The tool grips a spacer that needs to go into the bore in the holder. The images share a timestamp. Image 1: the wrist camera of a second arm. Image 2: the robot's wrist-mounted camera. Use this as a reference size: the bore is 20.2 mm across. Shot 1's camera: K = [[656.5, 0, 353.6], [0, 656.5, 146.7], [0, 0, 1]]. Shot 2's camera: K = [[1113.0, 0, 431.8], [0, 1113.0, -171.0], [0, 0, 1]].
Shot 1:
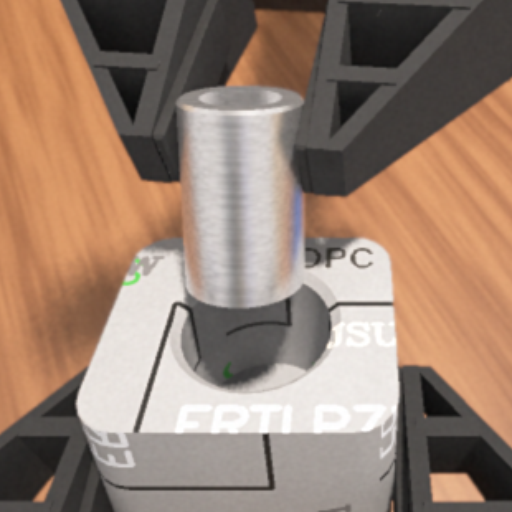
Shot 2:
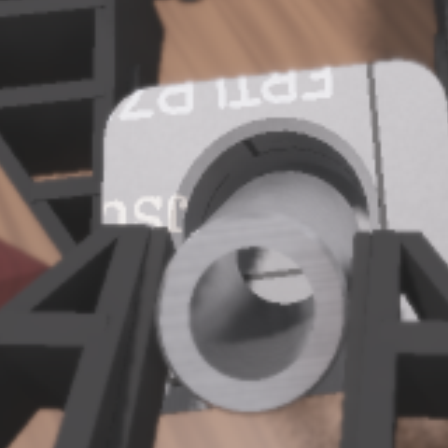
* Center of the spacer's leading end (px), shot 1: [245, 277]
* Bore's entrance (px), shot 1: [256, 320]
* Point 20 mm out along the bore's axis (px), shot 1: [242, 202]
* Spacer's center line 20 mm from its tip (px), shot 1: [242, 134]
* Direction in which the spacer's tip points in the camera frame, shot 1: [-0.02, 0.96, 0.28]
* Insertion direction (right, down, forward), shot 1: [0.00, 0.84, 0.55]
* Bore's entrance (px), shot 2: [275, 223]
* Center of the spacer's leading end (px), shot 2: [285, 250]
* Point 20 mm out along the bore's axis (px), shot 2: [249, 195]
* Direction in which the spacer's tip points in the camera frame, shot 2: [-0.02, 0.17, 0.99]
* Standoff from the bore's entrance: 4.6 mm
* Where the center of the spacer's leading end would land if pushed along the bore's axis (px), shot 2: [290, 255]
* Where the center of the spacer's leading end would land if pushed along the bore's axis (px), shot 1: [248, 302]
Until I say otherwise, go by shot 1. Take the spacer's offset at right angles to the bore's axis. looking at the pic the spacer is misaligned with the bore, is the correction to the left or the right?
to the right
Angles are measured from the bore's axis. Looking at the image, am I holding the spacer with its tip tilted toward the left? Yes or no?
Yes
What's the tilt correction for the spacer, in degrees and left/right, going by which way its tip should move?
4.8° right
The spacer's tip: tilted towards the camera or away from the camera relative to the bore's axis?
Towards
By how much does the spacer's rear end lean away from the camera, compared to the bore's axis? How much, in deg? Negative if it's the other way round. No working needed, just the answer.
+16.1
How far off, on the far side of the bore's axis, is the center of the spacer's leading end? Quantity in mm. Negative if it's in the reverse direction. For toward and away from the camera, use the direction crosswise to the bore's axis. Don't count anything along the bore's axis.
+3.6
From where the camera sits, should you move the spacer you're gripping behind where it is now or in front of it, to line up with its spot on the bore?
In front
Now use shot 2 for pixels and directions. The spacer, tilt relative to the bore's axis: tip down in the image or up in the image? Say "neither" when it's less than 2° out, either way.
Up
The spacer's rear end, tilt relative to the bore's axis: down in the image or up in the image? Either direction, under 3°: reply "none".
Down
